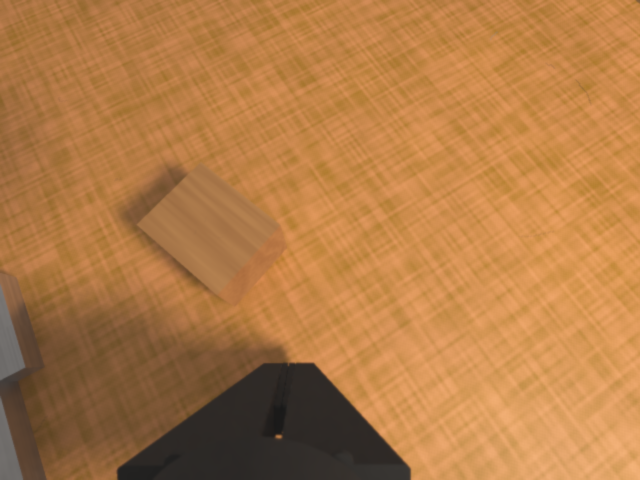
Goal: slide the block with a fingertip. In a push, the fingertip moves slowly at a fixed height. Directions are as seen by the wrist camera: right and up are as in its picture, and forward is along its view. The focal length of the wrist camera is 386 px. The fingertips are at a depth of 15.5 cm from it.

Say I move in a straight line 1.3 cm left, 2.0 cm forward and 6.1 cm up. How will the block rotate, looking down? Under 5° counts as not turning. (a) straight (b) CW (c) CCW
c

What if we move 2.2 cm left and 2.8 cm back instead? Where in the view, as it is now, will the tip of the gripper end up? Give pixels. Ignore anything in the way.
[214, 404]
